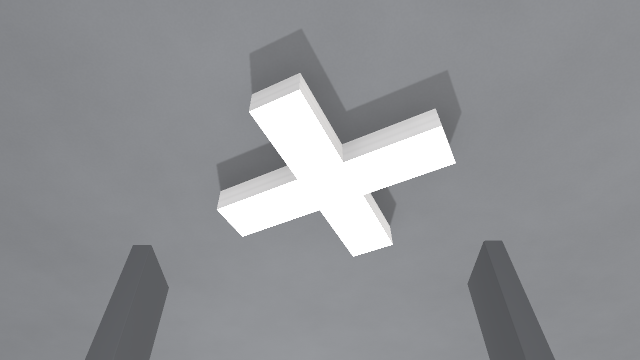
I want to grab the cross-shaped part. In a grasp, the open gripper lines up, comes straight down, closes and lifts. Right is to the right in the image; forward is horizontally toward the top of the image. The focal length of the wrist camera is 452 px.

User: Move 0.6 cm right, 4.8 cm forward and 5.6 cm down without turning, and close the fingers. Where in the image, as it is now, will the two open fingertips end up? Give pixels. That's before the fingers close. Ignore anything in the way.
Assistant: [185, 25] and [481, 22]

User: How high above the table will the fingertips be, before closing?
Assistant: 0.6 cm

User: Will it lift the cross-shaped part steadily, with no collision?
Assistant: No

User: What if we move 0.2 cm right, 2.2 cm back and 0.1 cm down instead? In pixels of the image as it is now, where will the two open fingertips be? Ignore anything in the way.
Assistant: [184, 306] and [465, 302]
